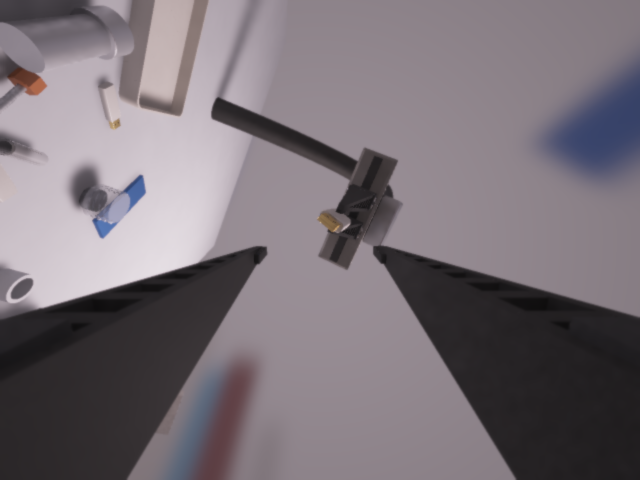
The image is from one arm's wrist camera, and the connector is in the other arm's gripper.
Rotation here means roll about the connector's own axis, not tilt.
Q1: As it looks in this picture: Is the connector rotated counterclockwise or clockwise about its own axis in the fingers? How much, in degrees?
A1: 15° clockwise
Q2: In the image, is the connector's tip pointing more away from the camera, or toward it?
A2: Toward
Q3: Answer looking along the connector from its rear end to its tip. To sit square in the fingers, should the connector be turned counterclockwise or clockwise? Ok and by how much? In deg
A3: 15° clockwise
